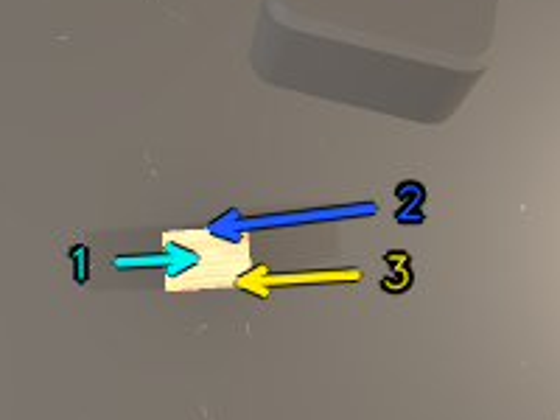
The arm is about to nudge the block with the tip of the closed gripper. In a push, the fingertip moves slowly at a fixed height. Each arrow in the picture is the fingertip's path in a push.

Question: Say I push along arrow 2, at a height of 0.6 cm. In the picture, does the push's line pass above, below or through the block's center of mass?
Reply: Above it

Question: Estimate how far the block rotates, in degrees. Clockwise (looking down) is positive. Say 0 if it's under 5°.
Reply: -33
